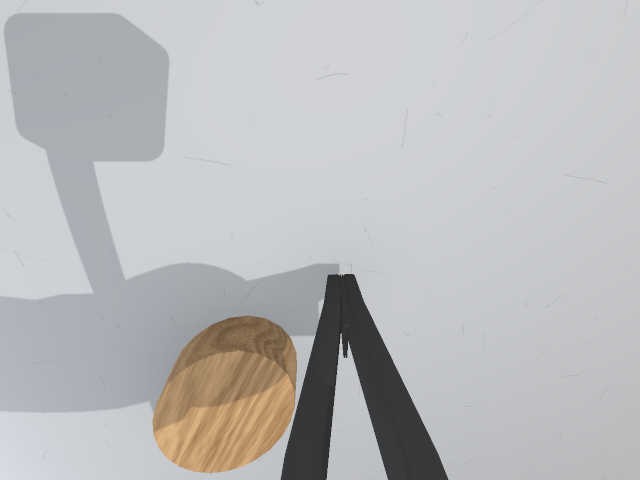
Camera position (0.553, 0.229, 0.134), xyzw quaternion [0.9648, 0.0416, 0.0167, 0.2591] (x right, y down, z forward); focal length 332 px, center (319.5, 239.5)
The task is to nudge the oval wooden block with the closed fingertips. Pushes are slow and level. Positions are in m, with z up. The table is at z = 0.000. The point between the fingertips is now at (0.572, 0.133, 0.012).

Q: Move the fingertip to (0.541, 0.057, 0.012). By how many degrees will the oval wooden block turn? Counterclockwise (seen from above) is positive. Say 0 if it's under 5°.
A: -14
